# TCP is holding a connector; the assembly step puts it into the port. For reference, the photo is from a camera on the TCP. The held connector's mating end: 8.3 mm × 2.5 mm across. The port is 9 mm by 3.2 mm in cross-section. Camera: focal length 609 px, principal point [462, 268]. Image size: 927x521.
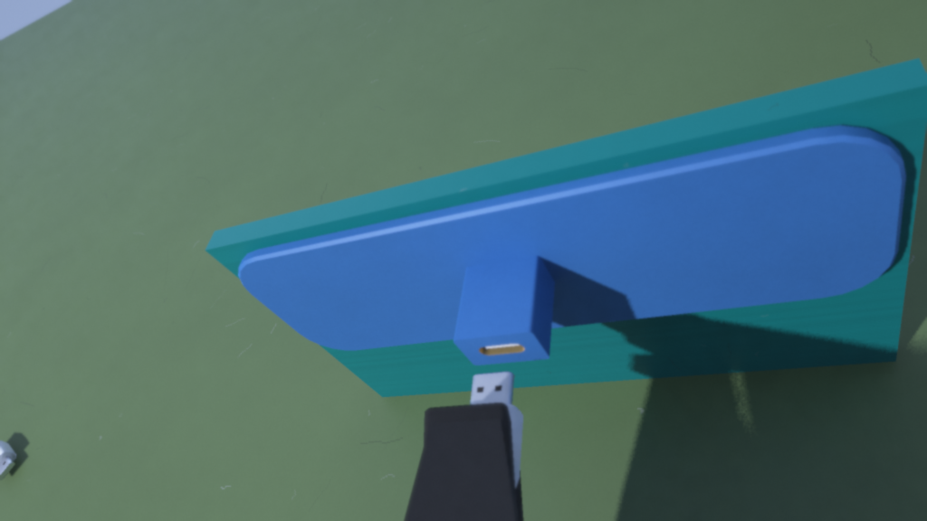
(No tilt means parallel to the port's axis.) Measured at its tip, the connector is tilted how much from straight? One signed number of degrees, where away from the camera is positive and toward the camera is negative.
-3°
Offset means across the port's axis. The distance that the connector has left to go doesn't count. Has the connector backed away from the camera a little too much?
Yes
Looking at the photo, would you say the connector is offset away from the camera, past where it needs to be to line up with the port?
Yes
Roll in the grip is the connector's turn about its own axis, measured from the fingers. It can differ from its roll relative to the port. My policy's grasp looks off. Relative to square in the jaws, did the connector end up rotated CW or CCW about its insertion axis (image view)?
CCW
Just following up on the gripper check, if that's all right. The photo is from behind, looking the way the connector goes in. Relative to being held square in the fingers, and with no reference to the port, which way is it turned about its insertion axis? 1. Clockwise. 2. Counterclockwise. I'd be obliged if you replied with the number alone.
2
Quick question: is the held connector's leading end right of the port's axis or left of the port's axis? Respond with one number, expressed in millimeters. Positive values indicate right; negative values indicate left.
-0.8
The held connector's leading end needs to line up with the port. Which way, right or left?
Right
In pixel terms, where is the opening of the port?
[501, 349]
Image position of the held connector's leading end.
[493, 375]
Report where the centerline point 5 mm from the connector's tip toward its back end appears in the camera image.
[491, 400]
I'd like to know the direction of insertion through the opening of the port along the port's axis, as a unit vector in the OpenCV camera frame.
[0.15, -0.80, 0.58]
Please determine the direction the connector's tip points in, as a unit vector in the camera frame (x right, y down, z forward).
[0.12, -0.83, 0.54]
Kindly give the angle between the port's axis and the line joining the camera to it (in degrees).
62°
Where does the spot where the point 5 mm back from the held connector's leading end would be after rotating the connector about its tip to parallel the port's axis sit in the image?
[490, 399]
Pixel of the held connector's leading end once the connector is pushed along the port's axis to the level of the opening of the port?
[495, 358]
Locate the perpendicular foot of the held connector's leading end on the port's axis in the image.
[499, 366]
